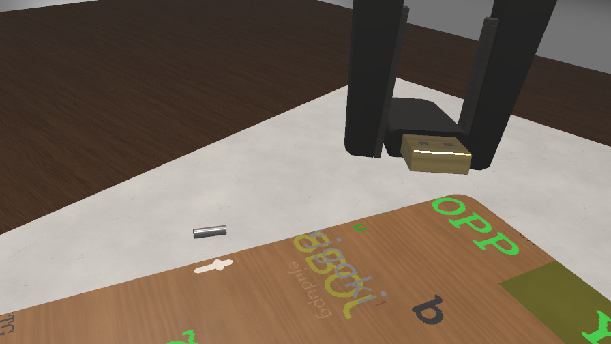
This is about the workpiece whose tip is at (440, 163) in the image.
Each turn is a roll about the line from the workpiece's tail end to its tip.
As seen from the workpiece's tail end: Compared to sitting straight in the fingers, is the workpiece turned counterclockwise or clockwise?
clockwise

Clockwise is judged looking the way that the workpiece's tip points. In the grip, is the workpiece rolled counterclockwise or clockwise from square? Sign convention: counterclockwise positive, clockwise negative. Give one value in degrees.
-4

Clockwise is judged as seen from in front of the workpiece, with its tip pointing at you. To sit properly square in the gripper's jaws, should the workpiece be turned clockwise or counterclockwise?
clockwise
